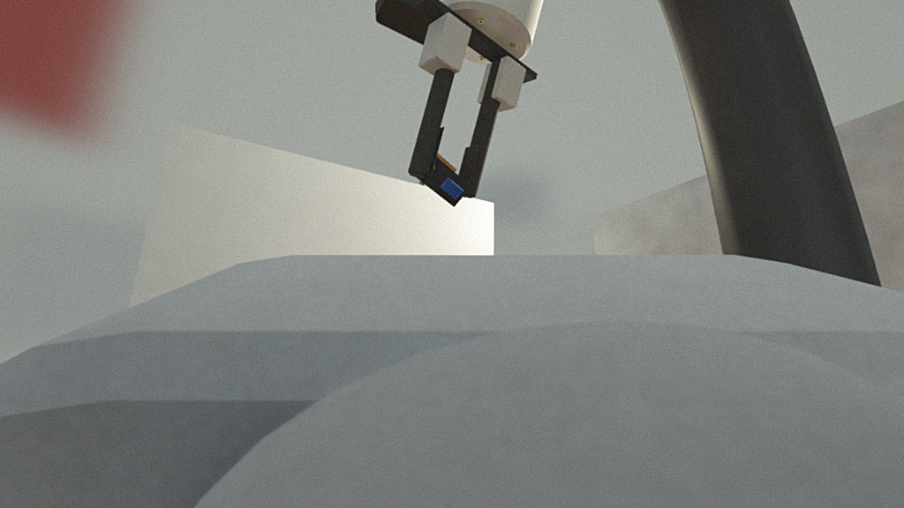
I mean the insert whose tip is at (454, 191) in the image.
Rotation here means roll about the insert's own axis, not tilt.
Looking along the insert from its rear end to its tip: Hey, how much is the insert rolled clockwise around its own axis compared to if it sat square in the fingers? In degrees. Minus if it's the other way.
-14
